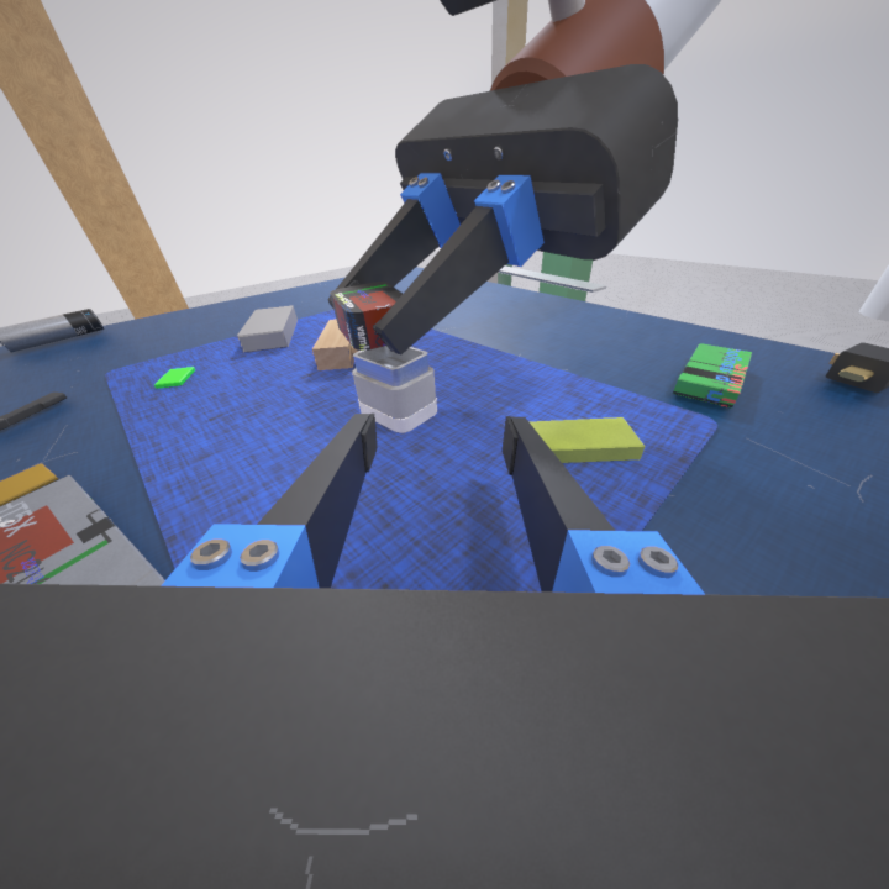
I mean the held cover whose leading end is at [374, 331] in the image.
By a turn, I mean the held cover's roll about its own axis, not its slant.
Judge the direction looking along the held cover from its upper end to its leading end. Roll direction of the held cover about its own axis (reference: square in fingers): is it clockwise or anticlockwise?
clockwise

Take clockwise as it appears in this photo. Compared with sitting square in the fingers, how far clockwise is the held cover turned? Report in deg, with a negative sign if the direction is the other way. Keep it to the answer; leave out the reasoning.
11

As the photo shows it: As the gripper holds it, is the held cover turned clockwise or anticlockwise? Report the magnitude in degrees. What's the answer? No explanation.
clockwise, 11 deg
